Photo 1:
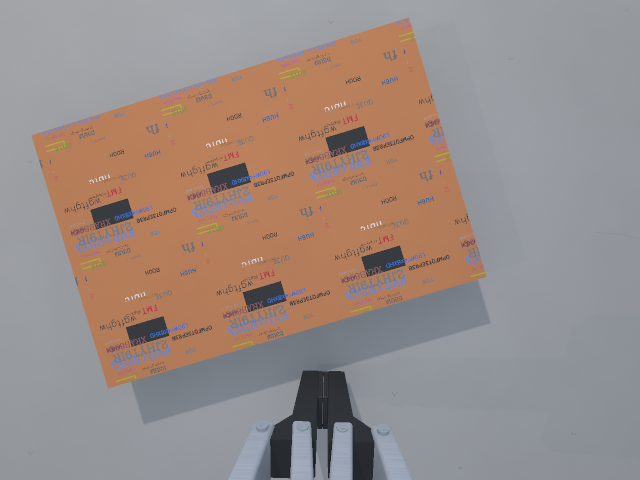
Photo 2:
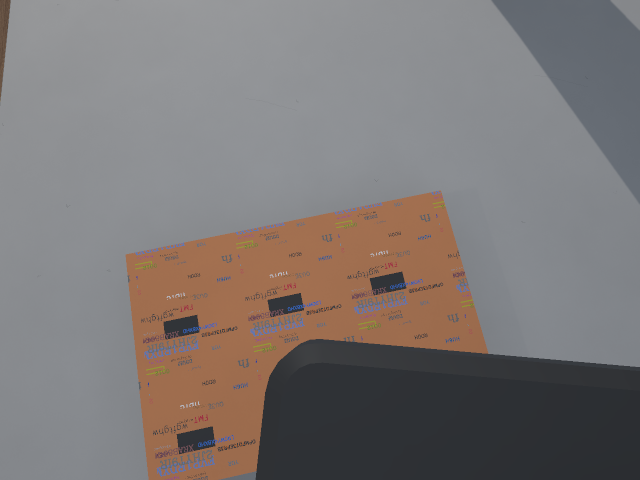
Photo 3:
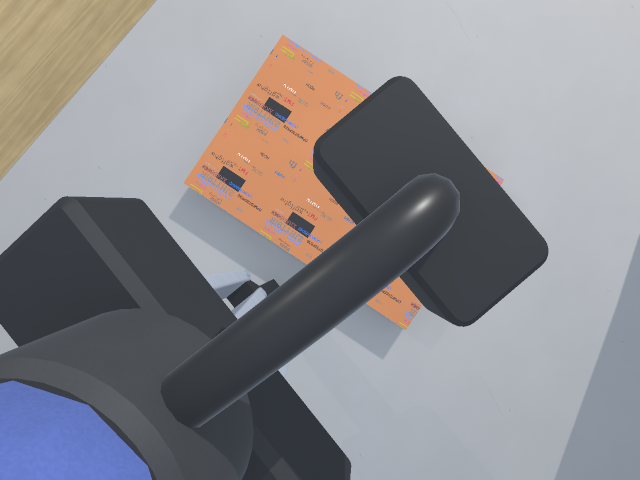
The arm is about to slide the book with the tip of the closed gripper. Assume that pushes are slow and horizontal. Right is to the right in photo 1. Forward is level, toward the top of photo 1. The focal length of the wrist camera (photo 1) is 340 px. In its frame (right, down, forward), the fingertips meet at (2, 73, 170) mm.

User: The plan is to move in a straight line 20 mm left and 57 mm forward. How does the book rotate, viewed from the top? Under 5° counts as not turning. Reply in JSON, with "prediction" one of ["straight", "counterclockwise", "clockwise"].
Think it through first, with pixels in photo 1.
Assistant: The push goes from (323, 385) to (282, 272).
In photo 1, it goes mostly up.
The center of mass is at (260, 207).
The push's line passes through the center of mass.
Pushing up, through the center of mass, slides it with almost no turn.
Answer: {"prediction": "straight"}

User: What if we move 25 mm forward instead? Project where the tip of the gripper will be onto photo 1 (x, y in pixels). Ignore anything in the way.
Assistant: (323, 335)
